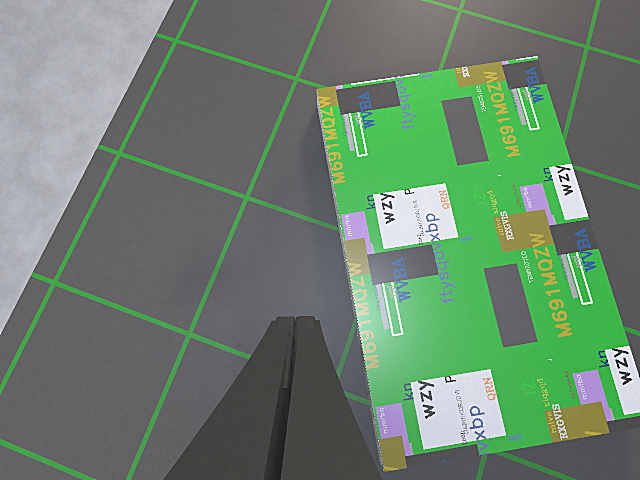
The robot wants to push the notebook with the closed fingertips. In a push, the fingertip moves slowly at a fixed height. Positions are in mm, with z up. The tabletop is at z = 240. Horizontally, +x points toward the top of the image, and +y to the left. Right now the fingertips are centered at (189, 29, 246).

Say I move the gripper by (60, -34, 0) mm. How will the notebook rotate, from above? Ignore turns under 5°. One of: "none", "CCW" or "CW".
CW

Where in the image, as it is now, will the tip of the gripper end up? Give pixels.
(385, 176)

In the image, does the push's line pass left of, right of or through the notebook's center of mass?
Left of it
